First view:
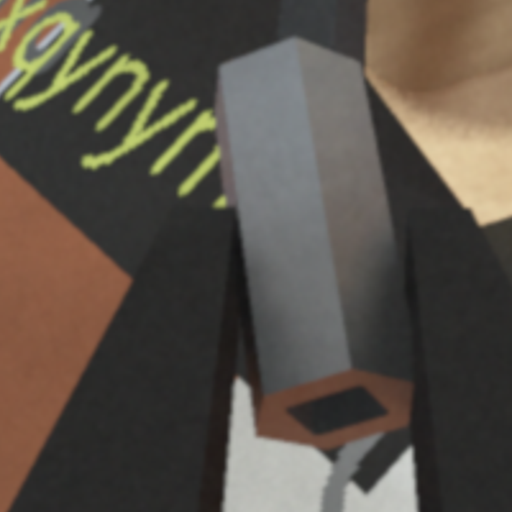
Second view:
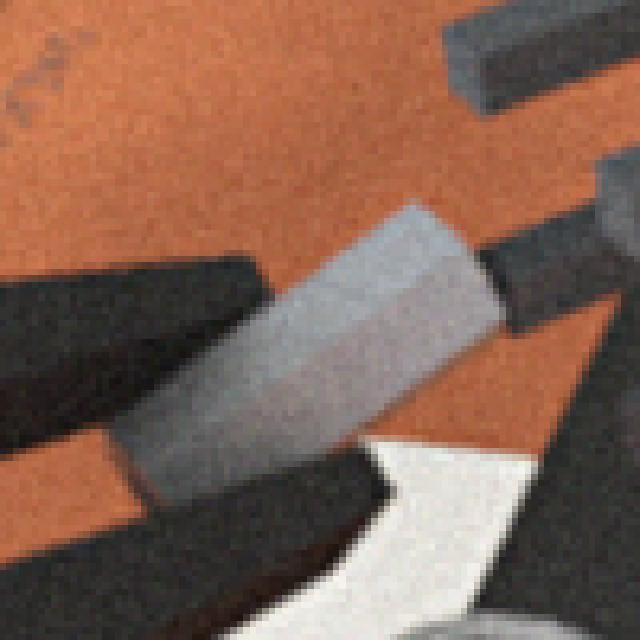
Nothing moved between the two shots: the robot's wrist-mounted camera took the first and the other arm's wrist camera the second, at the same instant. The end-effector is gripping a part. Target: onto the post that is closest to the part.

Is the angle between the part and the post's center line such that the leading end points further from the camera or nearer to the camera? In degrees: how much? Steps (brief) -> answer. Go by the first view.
If it were straight, the part would be seen about 45° from end-on
It's seen about 52° from end-on
Its back end leans 52 - 45 = 7° further from the camera, so its leading end points nearer to the camera
Final answer: nearer, 7°

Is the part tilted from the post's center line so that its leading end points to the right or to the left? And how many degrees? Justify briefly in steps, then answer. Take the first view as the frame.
Leading end at (285, 87)
30 mm back along its center line: (332, 379)
If it were straight, that would be at (262, 360)
The difference has a component of 72.2 px to the right
At about 12.56 px/mm, that's 72.2 / 12.56 = 5.7 mm
Its back end leans asin(5.7 / 30) = 11° that way, so its leading end points to the left
Final answer: left, 11°

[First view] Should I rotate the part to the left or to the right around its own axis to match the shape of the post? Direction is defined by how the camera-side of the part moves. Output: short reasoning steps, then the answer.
Across its leading end, its midline runs from (218, 112) to (354, 61)
Matched to the post, that would run from (223, 117) to (350, 56)
So it's rolled about 7° to the right
Final answer: left

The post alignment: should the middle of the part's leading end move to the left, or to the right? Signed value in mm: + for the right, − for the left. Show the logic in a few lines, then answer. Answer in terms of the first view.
Leading end at (285, 87), post at (319, 80)
Gap along the axis ≈ 2.0 mm
Pushed straight on, it lands at (287, 71)
Its miss has a component of 33.3 px to the left
Scale that way ≈ 10.85 px/mm
Offset = 33.3 / 10.85 = 3.1 mm
Final answer: 3.1

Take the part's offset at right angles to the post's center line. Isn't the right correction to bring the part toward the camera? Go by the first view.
No

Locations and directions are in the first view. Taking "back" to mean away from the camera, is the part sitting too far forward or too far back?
too far forward

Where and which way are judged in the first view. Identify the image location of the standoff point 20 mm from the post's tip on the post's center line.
(308, 249)

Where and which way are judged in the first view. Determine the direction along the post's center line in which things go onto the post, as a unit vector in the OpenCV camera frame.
[0.04, -0.80, 0.60]

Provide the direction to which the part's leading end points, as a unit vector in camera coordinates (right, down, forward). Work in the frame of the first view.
[-0.14, -0.85, 0.50]

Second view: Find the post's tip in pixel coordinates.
(494, 294)

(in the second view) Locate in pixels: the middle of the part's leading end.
(458, 269)

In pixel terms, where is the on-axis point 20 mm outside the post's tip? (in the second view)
(285, 386)

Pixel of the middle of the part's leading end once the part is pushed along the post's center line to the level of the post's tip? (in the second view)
(479, 260)
